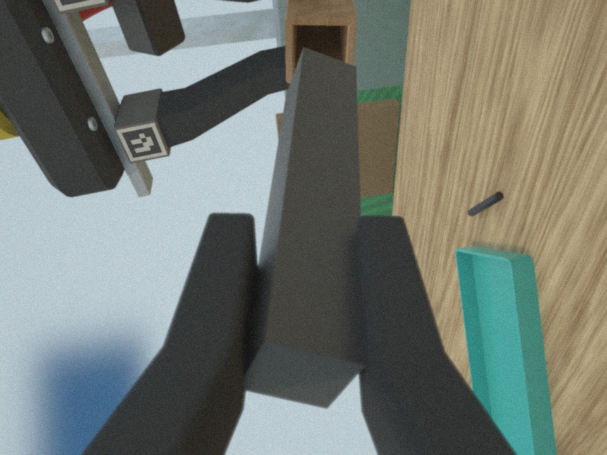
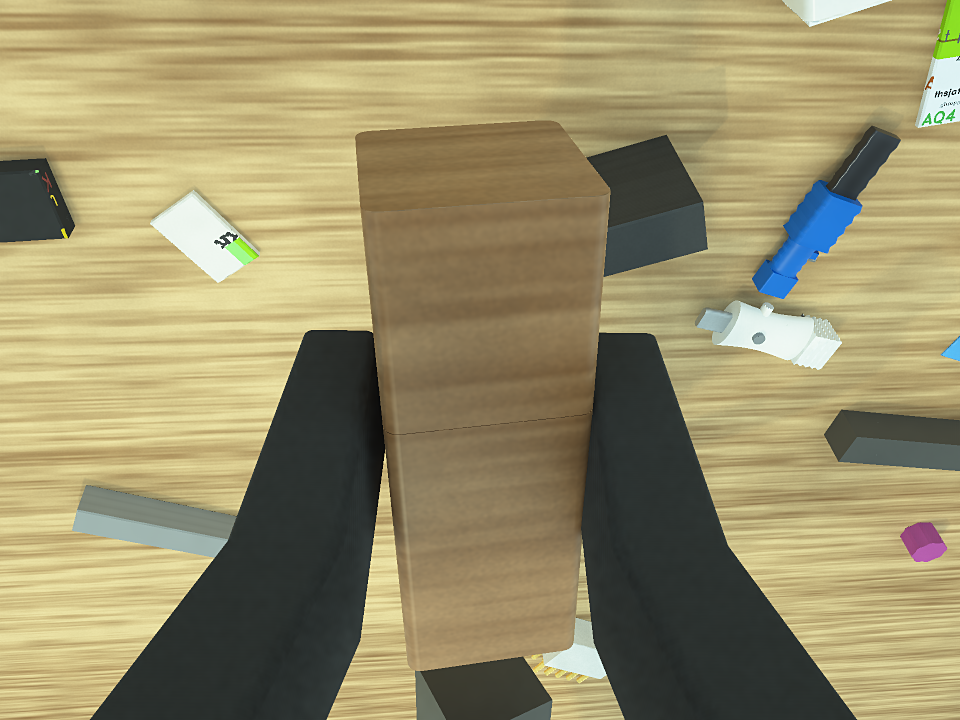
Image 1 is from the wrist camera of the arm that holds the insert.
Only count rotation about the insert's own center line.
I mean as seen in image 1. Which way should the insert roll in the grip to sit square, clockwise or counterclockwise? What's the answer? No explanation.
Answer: counterclockwise
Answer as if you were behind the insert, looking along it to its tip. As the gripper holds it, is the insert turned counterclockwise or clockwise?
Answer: clockwise
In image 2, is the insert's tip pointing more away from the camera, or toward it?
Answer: toward
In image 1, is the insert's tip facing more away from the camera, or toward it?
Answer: away
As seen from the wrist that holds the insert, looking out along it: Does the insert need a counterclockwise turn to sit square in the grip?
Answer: yes
